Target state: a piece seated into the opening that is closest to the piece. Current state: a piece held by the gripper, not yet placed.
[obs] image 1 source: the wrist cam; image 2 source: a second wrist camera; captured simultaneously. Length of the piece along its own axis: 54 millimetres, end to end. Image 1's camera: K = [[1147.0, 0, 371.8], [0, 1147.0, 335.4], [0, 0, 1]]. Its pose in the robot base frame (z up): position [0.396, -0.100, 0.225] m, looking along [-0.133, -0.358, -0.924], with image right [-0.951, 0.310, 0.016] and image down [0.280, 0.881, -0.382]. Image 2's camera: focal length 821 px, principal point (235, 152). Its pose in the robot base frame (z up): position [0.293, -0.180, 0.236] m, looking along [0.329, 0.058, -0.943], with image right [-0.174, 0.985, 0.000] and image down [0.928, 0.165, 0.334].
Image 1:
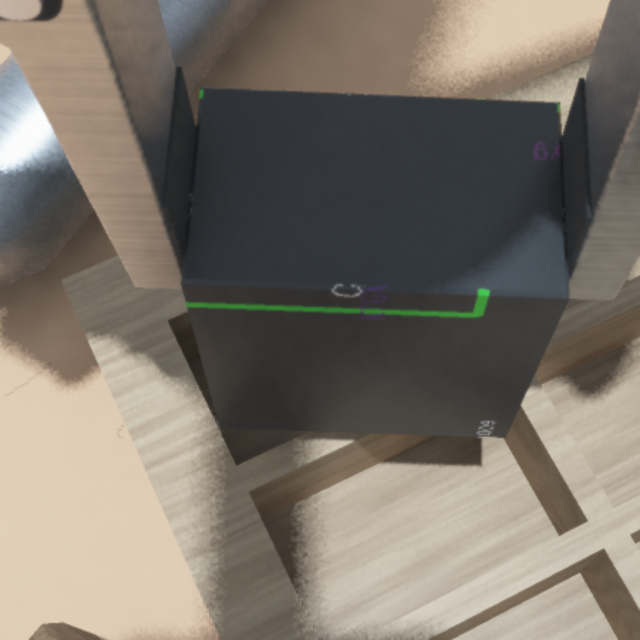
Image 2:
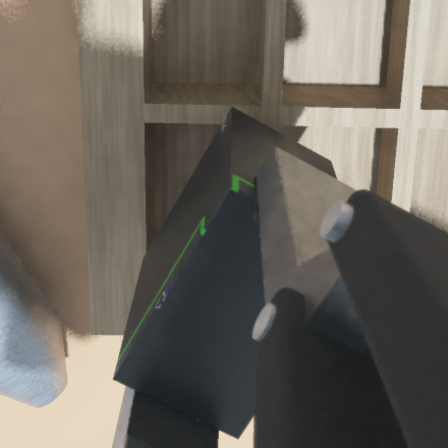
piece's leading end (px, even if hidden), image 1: (365, 354)
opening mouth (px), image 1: (326, 333)
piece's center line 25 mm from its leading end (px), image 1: (370, 289)
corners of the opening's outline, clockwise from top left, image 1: (167, 320), (409, 213), (487, 347), (236, 465)
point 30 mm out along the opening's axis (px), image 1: (322, 256)
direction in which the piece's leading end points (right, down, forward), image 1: [-0.04, 0.39, 0.92]
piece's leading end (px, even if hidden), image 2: (235, 210)
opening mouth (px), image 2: (202, 211)
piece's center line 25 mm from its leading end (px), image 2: (234, 253)
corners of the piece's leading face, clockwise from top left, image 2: (232, 108), (328, 160), (237, 303), (145, 257)
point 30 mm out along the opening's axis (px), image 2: (196, 265)
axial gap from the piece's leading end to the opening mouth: 6 mm
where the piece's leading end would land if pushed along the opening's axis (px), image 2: (235, 200)
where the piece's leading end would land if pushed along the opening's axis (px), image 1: (365, 367)

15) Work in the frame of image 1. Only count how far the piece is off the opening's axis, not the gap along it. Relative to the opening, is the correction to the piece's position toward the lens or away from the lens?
Away from the lens

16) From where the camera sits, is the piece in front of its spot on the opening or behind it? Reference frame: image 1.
in front

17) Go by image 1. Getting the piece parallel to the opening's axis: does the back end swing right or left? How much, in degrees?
1° left

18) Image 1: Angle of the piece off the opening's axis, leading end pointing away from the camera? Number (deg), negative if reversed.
-1

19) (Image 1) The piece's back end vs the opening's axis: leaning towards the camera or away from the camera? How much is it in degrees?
1° away

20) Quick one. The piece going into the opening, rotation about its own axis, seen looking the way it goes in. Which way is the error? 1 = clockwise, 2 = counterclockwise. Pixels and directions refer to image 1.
1

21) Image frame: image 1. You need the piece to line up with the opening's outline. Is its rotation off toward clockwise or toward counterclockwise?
It's off toward clockwise.

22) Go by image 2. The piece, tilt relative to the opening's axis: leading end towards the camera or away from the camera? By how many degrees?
1° away

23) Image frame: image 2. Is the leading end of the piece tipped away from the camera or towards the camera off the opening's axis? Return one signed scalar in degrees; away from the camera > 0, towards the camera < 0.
1

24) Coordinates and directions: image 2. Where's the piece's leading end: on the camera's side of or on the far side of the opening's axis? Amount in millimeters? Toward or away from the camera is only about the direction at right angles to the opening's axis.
3 mm to the camera's side

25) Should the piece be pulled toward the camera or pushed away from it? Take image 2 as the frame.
pushed
